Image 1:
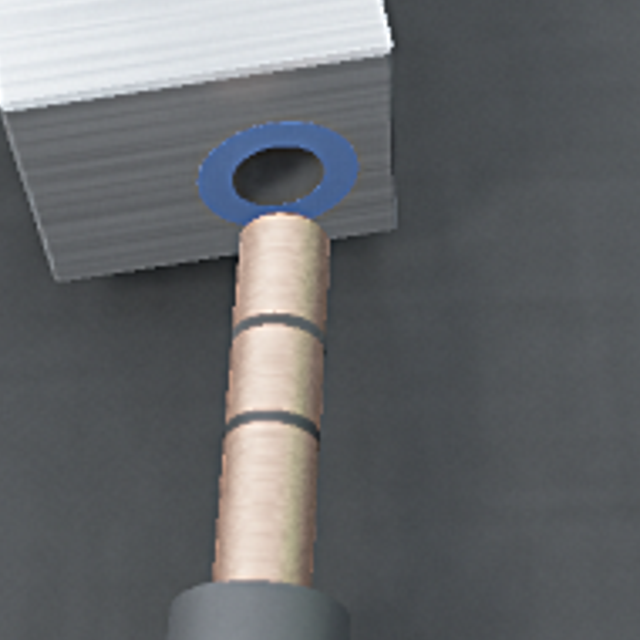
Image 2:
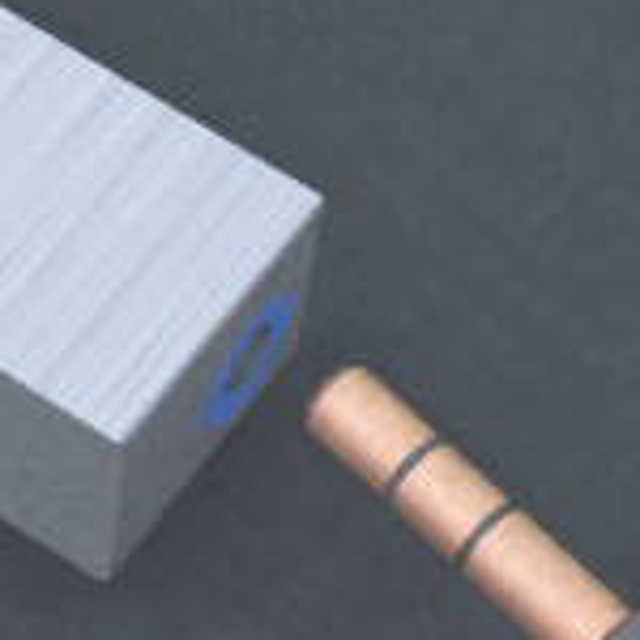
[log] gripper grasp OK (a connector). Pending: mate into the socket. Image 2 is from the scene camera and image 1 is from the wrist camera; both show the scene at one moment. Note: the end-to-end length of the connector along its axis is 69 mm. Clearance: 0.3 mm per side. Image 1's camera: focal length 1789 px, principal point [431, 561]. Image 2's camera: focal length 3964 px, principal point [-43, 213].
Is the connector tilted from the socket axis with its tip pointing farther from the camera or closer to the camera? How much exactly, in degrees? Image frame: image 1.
0°
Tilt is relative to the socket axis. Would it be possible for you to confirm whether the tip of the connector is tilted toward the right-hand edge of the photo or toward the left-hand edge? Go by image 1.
It is tilted toward the right-hand edge.
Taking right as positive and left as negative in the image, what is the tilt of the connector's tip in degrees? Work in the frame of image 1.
12°
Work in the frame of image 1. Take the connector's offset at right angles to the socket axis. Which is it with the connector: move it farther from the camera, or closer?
Move it farther from the camera, 3.1 mm.
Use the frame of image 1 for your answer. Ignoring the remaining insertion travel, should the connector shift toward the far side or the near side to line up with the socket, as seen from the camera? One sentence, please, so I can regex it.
It should shift toward the far side.
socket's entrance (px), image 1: [278, 176]
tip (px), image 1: [286, 230]
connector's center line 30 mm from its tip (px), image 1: [260, 616]
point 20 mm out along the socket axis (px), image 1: [322, 403]
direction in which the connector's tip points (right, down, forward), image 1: [0.02, -0.90, 0.43]
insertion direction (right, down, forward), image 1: [-0.19, -0.88, 0.43]
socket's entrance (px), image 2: [247, 360]
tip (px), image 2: [327, 390]
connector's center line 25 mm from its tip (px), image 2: [566, 610]
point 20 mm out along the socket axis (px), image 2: [467, 494]
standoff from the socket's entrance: 7.3 mm
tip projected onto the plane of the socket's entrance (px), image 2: [248, 342]
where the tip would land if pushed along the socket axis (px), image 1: [270, 150]
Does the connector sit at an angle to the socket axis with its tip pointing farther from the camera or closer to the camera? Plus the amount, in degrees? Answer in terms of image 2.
farther, 6°
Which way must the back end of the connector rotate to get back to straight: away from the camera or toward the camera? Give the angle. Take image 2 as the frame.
Away from the camera, 6°
